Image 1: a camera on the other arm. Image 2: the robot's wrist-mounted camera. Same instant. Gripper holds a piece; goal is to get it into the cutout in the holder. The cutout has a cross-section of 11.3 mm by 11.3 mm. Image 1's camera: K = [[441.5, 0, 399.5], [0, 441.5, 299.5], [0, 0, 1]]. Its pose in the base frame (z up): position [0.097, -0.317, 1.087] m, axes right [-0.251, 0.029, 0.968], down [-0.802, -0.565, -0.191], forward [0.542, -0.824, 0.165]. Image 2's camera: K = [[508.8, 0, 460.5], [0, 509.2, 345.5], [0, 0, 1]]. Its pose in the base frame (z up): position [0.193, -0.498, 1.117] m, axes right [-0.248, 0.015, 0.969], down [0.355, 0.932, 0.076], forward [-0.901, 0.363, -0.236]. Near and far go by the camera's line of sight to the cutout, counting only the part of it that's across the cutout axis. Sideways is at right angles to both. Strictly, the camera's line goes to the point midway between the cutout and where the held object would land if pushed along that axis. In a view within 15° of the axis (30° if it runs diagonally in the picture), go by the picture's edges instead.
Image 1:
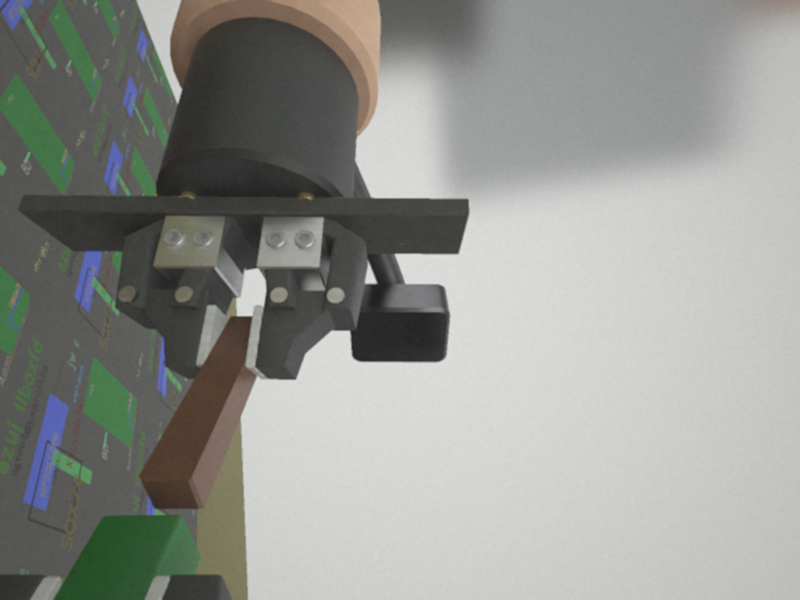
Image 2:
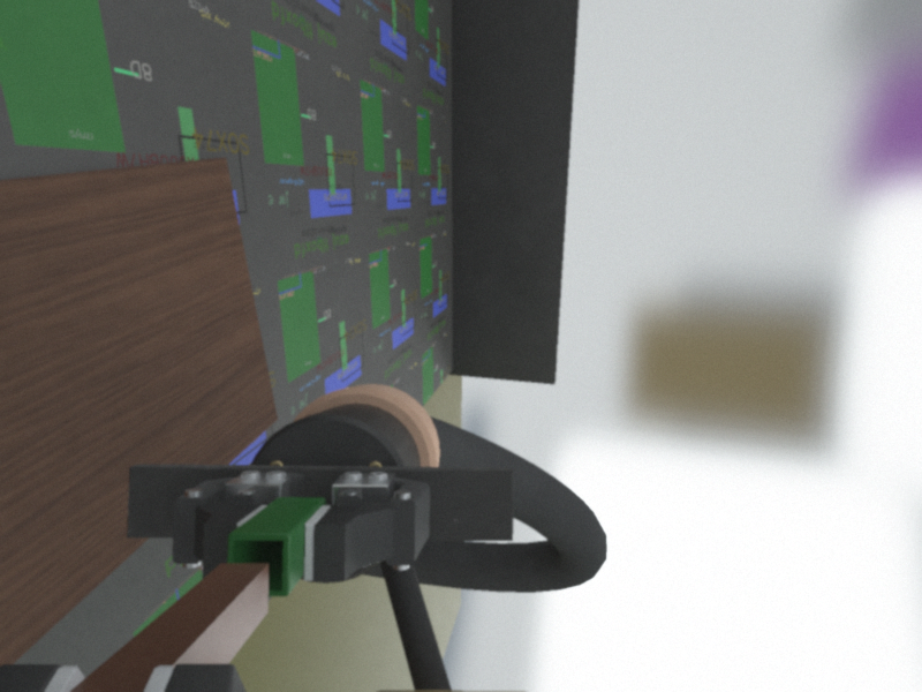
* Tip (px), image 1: (171, 495)
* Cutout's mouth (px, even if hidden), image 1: (154, 536)
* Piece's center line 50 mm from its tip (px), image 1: (246, 339)
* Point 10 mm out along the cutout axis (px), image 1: (177, 488)
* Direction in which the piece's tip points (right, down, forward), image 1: [0.00, 0.53, -0.85]
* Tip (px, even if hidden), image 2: (245, 586)
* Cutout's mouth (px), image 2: (257, 565)
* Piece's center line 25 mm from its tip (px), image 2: (182, 652)
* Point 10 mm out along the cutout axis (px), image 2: (239, 584)
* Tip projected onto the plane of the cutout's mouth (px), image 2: (258, 572)
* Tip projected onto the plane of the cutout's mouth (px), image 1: (153, 531)
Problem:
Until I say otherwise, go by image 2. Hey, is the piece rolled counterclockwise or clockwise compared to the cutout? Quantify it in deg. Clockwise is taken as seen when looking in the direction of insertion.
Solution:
Counterclockwise, 1°
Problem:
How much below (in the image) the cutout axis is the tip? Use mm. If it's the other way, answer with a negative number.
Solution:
1.6
